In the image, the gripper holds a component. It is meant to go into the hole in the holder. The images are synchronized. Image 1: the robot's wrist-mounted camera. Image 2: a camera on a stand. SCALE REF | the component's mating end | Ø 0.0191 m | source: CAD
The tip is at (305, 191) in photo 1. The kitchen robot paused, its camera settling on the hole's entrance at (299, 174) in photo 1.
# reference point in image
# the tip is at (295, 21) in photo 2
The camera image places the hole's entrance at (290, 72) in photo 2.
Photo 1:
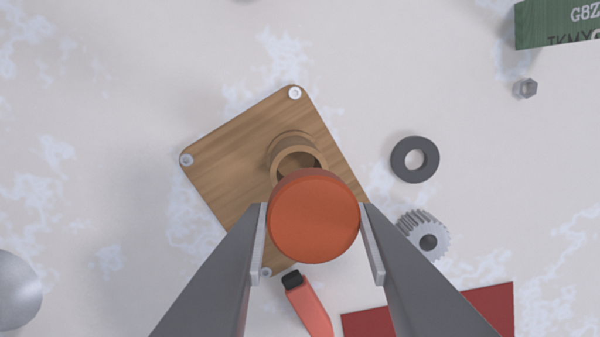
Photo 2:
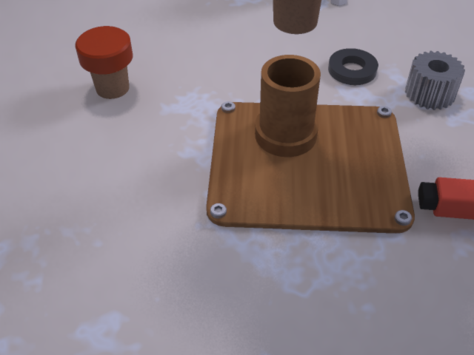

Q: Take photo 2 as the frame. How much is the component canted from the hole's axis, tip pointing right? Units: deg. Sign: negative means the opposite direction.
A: 0
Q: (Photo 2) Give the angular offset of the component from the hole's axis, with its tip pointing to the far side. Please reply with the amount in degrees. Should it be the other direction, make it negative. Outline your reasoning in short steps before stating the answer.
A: If it were straight, the component would be seen about 57° from end-on
It's seen about 57° from end-on
Its tail end leans 57 - 57 = 0°
Final answer: 0
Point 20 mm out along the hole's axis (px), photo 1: (303, 186)
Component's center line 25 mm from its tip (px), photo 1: (312, 216)
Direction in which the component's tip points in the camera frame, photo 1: [-0.06, -0.22, 0.97]
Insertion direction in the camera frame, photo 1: [-0.07, -0.22, 0.97]
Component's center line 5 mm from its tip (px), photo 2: (296, 10)
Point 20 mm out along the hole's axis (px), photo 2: (294, 32)
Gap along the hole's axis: 25.1 mm
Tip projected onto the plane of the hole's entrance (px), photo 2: (291, 72)
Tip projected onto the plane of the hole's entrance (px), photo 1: (299, 174)
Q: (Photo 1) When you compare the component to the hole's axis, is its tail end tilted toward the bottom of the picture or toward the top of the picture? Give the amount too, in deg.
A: 0°
